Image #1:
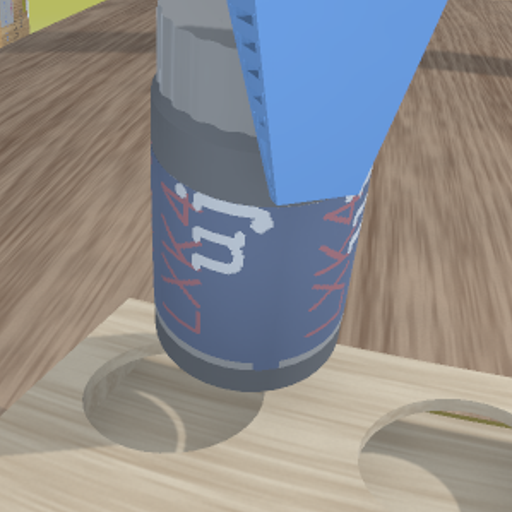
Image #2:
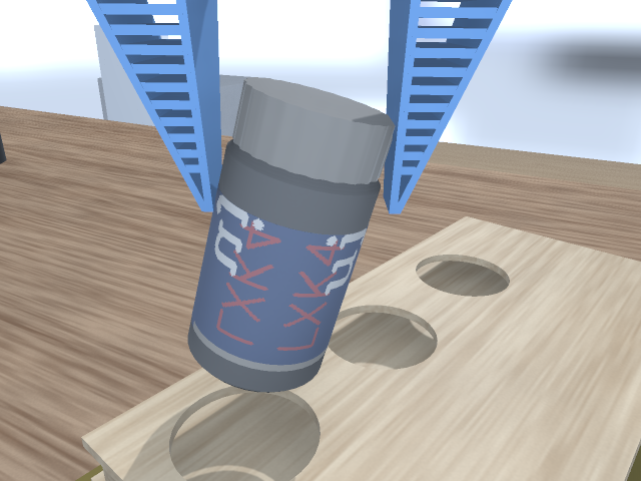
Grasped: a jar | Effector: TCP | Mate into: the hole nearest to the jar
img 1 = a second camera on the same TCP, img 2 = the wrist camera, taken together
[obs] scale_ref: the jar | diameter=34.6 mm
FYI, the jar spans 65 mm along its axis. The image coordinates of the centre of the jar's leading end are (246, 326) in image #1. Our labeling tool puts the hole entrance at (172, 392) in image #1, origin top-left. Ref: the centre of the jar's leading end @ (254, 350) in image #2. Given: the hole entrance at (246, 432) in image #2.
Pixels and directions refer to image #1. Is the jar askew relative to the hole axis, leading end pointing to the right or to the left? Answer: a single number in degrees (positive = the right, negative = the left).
-3

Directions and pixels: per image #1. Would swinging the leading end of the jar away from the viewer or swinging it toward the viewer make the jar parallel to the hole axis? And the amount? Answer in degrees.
14° toward

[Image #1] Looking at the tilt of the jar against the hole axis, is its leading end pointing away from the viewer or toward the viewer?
Away

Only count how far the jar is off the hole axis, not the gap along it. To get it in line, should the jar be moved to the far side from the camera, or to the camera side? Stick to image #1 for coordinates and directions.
To the camera side, 2.6 mm.

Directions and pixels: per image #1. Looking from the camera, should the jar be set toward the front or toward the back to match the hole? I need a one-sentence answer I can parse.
It should be set toward the front.
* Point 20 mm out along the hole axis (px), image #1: (165, 305)
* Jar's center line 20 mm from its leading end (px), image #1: (253, 248)
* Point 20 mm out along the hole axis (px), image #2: (241, 364)
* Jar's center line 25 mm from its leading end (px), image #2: (277, 266)
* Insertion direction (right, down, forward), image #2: [-0.01, 0.92, 0.40]
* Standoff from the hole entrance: 12.7 mm
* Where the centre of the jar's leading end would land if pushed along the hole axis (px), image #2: (256, 390)
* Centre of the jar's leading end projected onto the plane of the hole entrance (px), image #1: (248, 380)
